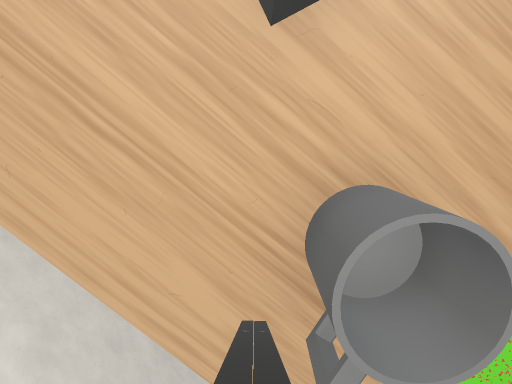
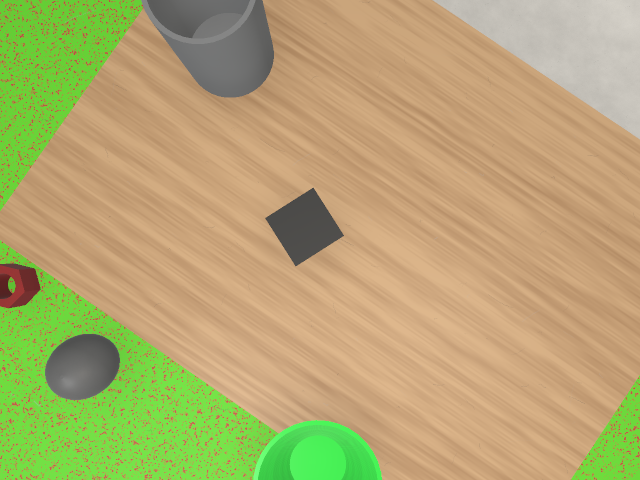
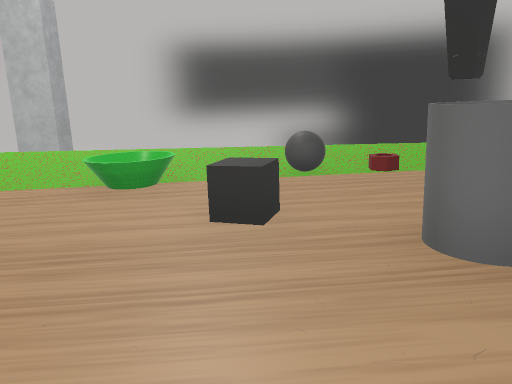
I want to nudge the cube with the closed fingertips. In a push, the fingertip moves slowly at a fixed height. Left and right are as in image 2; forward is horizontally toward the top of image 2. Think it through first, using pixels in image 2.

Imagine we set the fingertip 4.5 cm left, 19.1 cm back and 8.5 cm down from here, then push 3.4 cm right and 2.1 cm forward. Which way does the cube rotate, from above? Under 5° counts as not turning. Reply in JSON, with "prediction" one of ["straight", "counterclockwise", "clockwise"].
Center of mass: [305, 228]
Path: [254, 262] to [294, 237]
The line of the push goes through the center of mass.
That leaves almost no lever to turn it.
Answer: {"prediction": "straight"}
